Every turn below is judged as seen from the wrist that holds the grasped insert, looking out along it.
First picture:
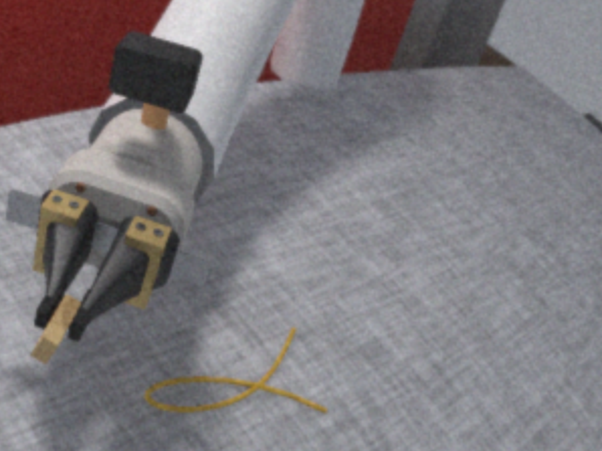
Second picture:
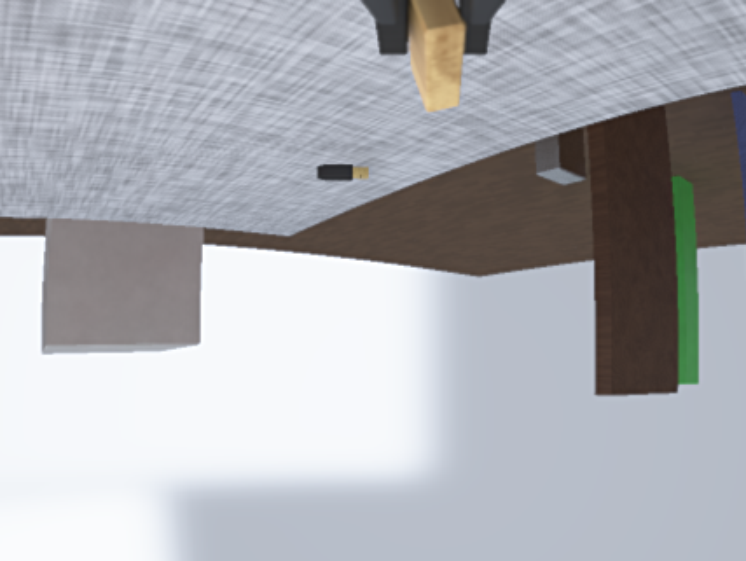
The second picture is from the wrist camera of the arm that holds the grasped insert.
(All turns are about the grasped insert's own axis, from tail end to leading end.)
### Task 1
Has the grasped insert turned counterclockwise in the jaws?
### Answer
yes
